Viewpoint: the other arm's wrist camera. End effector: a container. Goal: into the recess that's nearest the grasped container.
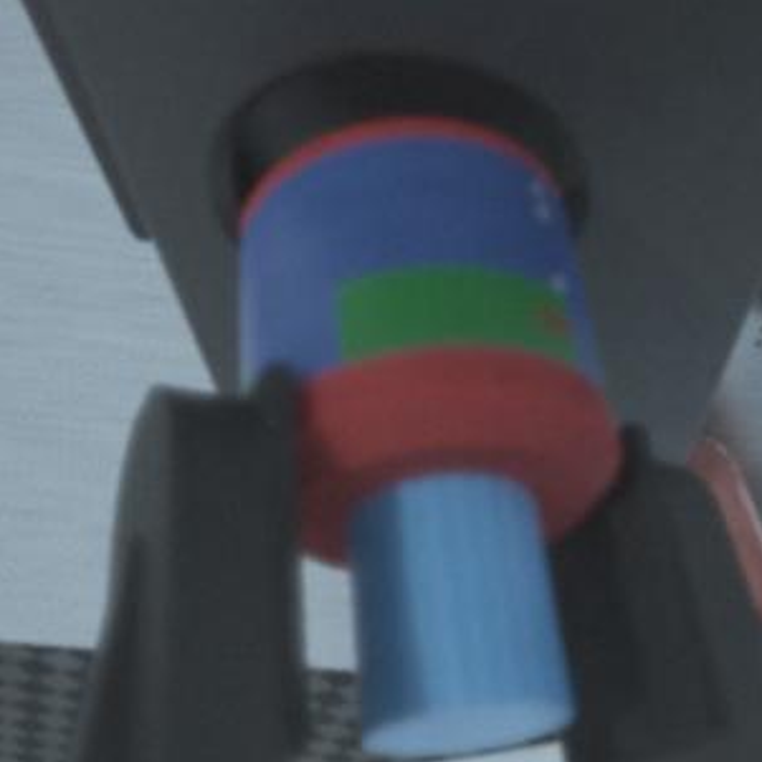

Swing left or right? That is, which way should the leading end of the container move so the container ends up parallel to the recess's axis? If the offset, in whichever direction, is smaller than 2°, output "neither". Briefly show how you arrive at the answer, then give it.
Leading end at x=401, y=219
30 mm back along its center line: x=456, y=643
If it were straight, that would be at x=382, y=646
The difference has a component of 74.2 px right
At about 18.67 px/mm, that's 74.2 / 18.67 = 4.0 mm
Its rear end leans asin(4.0 / 30) = 8° that way, so its leading end points left
So: Right
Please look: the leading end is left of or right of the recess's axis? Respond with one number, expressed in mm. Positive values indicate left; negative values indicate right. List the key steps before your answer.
Leading end at x=401, y=219, recess at x=400, y=207
Gap along the axis ≈ 1.3 mm
Pushed straight in, it lands at x=402, y=205
Its miss has a component of 1.4 px right
Scale that way ≈ 14.35 px/mm
Offset = 1.4 / 14.35 = 0.1 mm
So: -0.1
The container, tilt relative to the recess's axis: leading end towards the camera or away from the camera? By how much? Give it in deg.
0°
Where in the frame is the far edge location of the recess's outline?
x=396, y=308
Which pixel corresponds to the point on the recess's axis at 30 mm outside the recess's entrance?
x=381, y=624
